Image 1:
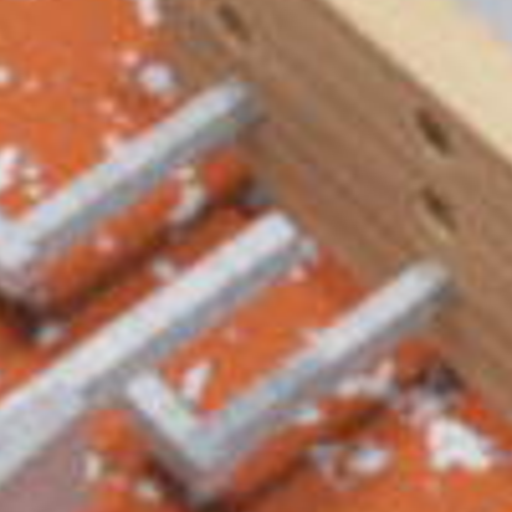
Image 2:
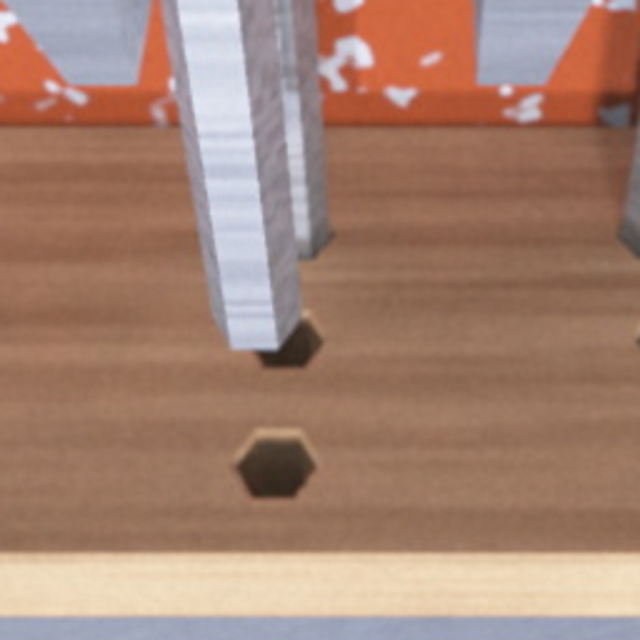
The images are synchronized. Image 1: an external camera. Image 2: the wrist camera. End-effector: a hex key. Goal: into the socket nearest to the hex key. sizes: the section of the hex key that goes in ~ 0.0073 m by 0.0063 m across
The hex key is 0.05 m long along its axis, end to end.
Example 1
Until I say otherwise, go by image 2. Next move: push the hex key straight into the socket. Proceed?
Yes. It's lined up and straight, so guide it straight in.
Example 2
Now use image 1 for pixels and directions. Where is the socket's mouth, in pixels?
(431, 138)
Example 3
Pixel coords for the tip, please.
(290, 237)
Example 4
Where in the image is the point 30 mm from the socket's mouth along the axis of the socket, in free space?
(227, 282)
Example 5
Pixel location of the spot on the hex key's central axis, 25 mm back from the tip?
(113, 362)
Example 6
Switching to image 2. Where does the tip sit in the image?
(258, 320)
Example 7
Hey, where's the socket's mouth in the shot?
(275, 463)
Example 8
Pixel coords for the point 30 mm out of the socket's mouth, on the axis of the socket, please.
(247, 245)
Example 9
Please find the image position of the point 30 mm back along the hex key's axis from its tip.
(220, 29)
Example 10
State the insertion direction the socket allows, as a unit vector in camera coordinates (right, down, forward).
[0.00, 0.74, 0.67]
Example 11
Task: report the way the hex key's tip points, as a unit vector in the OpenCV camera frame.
[0.00, 0.74, 0.67]
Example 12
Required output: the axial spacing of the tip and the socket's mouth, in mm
21 mm
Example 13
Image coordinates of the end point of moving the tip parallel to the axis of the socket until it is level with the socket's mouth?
(276, 463)
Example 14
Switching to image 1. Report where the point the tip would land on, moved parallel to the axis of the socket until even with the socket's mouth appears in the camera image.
(431, 138)
